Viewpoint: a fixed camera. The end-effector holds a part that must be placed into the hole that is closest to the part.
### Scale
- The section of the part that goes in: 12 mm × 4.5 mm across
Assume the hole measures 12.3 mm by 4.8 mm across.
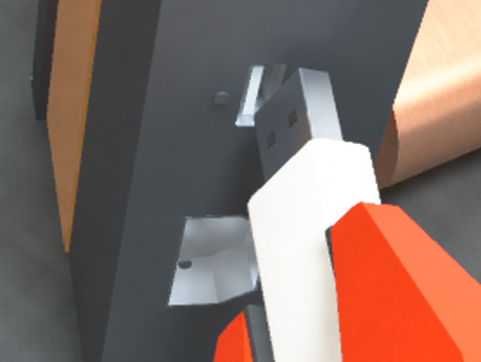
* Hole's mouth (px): [260, 95]
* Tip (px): [289, 93]
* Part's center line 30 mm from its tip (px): [331, 304]
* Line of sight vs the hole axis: 51.4°
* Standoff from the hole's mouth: 2.4 mm
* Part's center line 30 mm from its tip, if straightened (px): [339, 287]
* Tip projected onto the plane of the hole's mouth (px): [286, 79]

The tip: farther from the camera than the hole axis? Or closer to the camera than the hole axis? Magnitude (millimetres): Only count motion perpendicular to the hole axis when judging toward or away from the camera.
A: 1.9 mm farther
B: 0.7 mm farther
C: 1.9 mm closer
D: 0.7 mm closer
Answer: C

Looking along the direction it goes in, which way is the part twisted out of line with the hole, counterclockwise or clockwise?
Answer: It's twisted 19.0° clockwise out of line.

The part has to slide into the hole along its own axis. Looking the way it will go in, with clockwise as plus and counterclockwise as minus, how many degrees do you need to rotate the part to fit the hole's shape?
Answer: -19.0°

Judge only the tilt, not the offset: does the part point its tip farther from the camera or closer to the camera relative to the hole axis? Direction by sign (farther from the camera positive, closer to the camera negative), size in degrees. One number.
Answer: -7.3

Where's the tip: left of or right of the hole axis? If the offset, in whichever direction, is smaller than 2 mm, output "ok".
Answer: Right

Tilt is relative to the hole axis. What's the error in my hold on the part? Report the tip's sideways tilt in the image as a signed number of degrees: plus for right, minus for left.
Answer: 2.6°

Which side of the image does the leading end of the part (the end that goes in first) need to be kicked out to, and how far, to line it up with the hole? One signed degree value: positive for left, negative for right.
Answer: 2.6°
